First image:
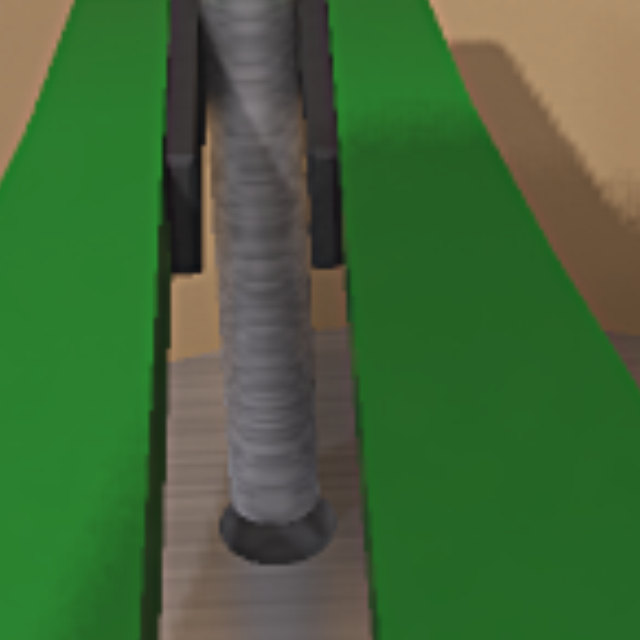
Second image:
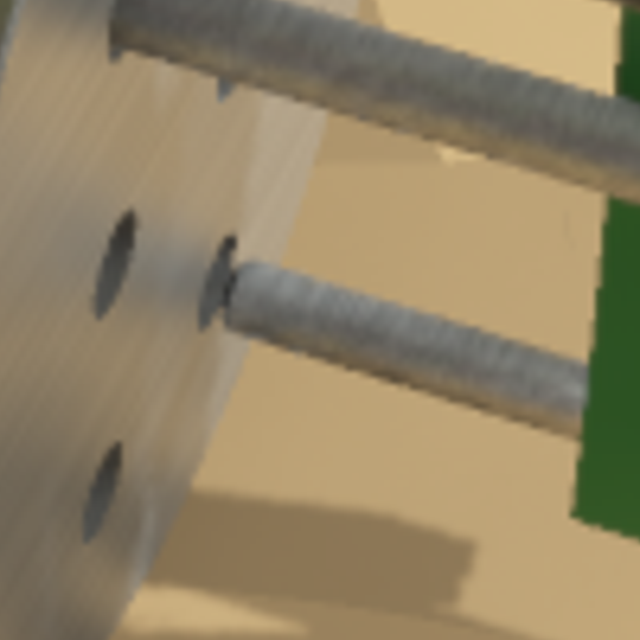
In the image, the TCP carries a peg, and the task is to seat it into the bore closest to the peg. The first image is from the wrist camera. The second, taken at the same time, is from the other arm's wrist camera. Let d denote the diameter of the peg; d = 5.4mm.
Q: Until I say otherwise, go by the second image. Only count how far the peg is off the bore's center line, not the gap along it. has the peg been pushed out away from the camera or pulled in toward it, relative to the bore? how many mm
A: pushed out away from the camera, 1 mm
